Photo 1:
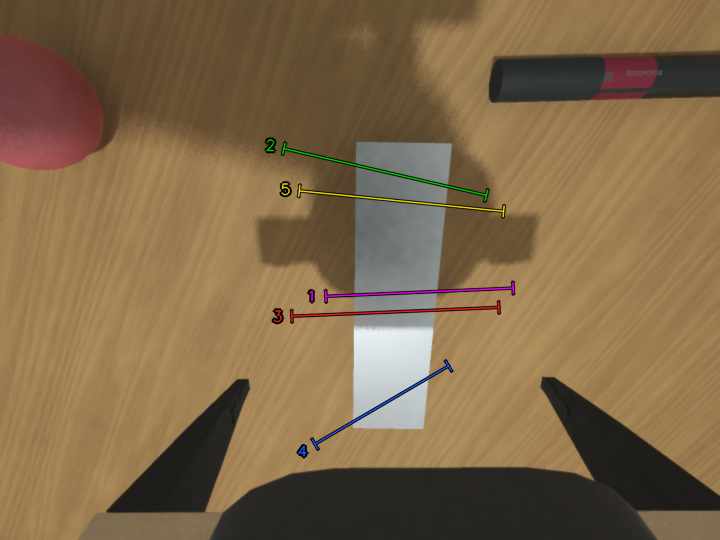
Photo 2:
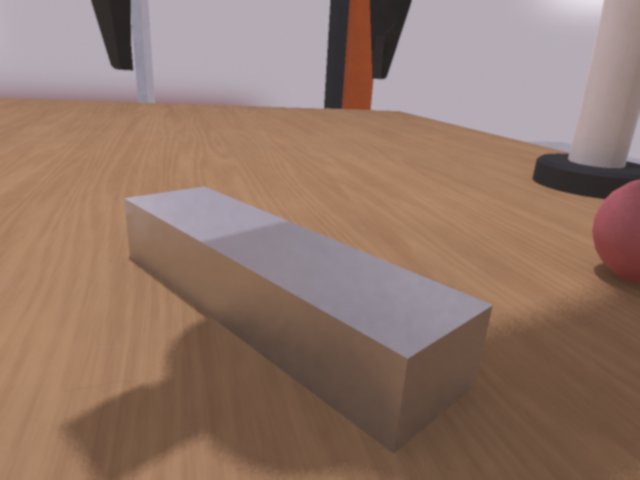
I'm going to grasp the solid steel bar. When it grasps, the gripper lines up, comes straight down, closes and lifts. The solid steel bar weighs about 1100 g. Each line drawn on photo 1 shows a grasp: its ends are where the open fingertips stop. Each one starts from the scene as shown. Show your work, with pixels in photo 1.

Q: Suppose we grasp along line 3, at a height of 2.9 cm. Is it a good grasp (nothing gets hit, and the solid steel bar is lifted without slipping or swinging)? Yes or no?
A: Open fingertips: (291, 316) and (498, 307)
Way in: clear.
Between the pads: nothing. They close 0.3 cm short of it.
Answer: No

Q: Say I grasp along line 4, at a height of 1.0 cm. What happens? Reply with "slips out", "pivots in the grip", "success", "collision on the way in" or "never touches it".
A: Open fingertips: (315, 444) and (448, 365)
Way in: clear.
The fingers overlap it by 1.6 cm from their tips.
They meet a corner or a slope.
That's too steep for friction to hold.
Answer: slips out
